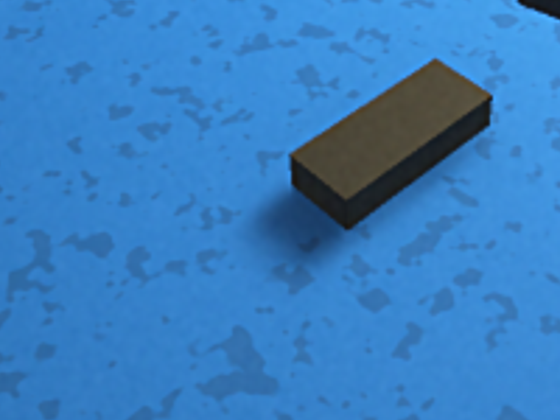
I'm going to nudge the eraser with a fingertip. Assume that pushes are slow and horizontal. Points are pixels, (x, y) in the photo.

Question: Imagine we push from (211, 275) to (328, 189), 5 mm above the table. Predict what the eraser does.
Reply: It slides along with almost no turn.
